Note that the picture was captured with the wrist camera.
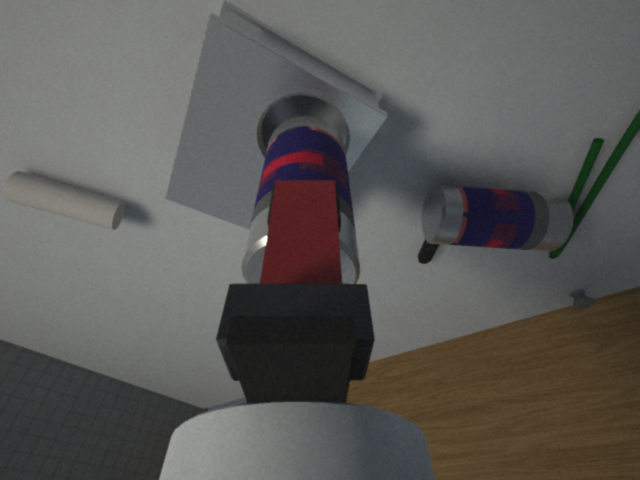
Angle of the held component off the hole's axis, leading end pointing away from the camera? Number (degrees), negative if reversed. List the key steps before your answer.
If it were straight, the held component would be seen about 31° from end-on
It's seen about 29° from end-on
Its rear end leans 31 - 29 = 2° towards the camera, so its leading end points away from the camera
Answer: 2

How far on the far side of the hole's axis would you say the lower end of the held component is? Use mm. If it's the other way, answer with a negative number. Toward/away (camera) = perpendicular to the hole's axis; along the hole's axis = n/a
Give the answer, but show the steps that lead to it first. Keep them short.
Leading end at [306, 152], hole at [303, 140]
Gap along the axis ≈ 8.5 mm
Pushed straight in, it lands at [307, 145]
Its miss has a component of 4.6 px away from the camera
Scale that way ≈ 1.42 px/mm
Offset = 4.6 / 1.42 = 3.2 mm
Answer: 3.2

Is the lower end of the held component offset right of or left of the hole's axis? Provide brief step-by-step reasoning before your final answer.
Leading end at [306, 152], hole at [303, 140]
Gap along the axis ≈ 8.5 mm
Pushed straight in, it lands at [307, 145]
Its miss has a component of 4.3 px right
Scale that way ≈ 1.57 px/mm
Offset = 4.3 / 1.57 = 2.7 mm
Answer: right
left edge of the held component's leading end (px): [271, 148]
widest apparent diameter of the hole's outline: 87 px
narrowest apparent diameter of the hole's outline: 79 px
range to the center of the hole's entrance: 21.7 cm
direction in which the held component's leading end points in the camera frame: [-0.01, -0.69, 0.72]
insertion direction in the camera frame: [0.02, -0.72, 0.70]
